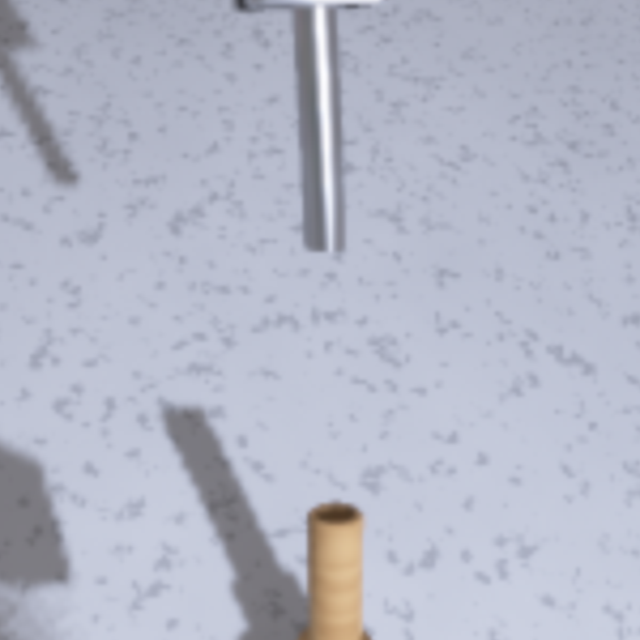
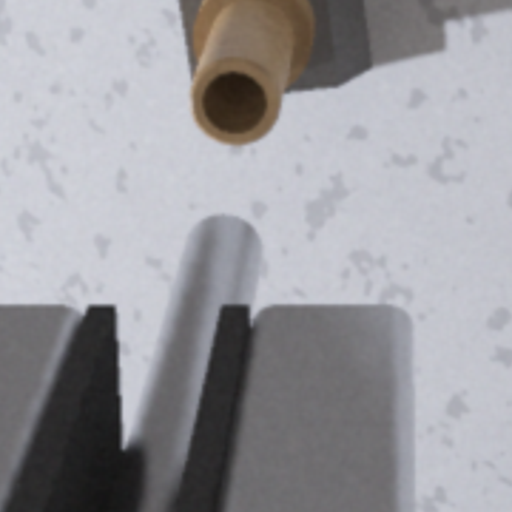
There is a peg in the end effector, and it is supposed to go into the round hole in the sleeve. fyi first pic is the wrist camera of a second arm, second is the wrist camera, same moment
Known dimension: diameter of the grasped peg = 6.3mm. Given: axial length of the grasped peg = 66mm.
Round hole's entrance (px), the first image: (335, 513)
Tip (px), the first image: (325, 247)
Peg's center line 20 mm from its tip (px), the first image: (319, 115)
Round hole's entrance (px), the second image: (234, 102)
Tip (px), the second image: (223, 251)
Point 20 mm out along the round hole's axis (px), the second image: (216, 165)
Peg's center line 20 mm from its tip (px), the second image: (200, 351)
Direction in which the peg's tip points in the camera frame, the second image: [0.00, -0.34, 0.94]
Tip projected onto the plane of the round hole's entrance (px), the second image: (260, 98)
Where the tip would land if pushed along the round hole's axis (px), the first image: (330, 506)
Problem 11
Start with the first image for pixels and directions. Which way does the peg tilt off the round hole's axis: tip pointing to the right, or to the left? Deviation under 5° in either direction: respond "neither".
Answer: neither
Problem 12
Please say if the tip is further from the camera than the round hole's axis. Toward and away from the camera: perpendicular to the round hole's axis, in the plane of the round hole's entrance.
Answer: Yes
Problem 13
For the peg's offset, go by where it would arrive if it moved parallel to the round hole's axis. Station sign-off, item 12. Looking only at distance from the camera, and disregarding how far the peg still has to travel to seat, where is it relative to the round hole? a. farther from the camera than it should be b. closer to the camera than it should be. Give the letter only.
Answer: a
